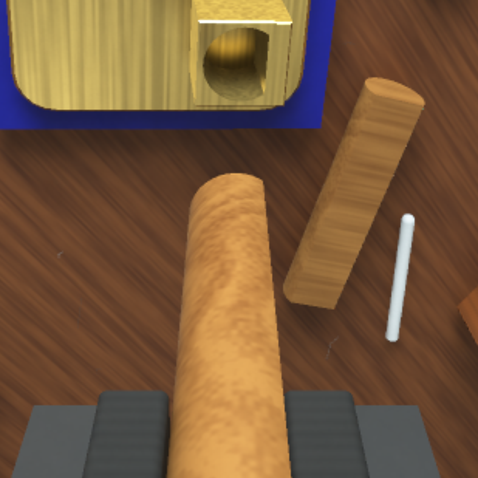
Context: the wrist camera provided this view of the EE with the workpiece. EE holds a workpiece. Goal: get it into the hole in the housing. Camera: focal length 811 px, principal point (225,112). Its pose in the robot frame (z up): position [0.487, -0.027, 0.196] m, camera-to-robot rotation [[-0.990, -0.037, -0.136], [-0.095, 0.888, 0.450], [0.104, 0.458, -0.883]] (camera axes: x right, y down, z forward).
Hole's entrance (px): (243,65)
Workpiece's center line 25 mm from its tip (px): (237,291)
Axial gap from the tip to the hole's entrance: 45 mm
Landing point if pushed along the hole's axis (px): (214,107)
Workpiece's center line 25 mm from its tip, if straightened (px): (253,303)
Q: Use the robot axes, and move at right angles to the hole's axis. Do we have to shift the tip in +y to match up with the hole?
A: No
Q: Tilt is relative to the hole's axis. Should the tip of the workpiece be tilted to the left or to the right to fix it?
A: The tip should be tilted to the left.
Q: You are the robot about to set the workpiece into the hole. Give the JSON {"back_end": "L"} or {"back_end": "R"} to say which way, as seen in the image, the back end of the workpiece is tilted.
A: {"back_end": "L"}
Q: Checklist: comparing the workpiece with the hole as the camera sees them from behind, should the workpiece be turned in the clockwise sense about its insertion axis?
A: Yes
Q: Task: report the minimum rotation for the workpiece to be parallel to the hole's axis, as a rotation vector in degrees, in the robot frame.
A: [-5, -6, 0]
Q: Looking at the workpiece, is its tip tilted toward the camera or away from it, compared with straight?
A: away
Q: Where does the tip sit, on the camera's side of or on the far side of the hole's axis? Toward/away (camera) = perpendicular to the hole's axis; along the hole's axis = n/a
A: Far side
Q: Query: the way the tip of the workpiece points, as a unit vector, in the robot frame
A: [-0.11, 0.09, -0.99]
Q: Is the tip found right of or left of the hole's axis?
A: Left
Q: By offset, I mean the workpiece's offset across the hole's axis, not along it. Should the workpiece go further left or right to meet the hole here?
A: right
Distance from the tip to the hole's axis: 13 mm
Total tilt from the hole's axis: 8°
